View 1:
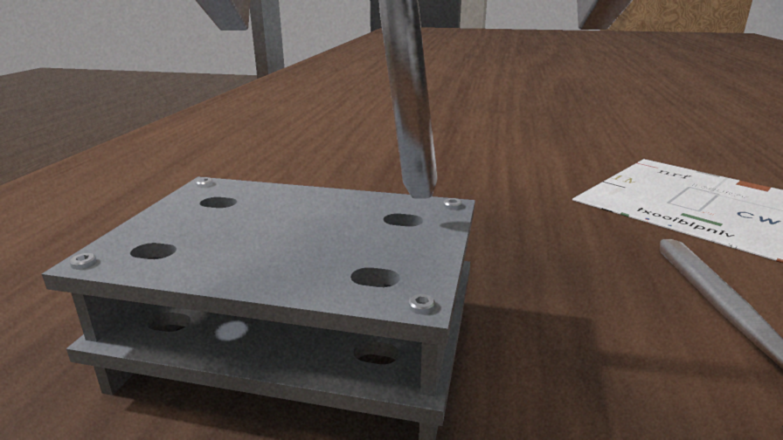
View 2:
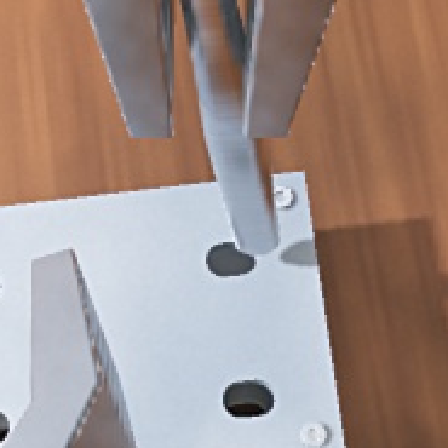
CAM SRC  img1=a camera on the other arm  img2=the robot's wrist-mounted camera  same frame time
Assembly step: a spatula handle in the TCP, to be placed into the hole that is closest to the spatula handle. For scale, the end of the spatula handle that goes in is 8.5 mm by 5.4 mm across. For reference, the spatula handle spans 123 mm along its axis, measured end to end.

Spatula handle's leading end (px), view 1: [422, 196]
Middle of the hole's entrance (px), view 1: [403, 219]
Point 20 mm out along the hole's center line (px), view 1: [403, 142]
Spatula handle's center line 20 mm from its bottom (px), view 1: [412, 114]
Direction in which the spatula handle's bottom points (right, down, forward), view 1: [0.14, 0.91, 0.39]
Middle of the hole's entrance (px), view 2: [231, 259]
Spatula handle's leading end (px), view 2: [259, 247]
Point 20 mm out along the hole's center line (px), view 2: [234, 214]
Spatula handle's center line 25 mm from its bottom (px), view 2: [246, 186]
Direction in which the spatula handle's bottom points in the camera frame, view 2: [0.18, 0.17, 0.97]
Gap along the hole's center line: 7.4 mm
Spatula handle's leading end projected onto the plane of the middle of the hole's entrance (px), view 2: [256, 262]
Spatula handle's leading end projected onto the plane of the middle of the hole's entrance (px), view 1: [421, 223]
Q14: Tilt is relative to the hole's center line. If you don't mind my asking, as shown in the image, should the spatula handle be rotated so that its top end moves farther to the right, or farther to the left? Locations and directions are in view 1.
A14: Its top end should move 8° farther to the right.
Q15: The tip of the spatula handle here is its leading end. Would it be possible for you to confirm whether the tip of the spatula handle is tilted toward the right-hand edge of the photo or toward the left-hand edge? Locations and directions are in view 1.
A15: It is tilted toward the right-hand edge.
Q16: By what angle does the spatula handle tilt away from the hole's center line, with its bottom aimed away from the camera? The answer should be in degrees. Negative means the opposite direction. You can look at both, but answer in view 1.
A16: -2
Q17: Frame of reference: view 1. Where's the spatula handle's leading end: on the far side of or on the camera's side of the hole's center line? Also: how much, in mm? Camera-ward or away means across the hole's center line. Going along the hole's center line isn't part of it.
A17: 2.1 mm to the camera's side
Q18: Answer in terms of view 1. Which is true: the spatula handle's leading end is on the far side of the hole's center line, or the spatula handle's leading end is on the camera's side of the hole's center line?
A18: Camera's side
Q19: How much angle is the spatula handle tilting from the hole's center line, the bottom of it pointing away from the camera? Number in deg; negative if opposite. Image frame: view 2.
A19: +2
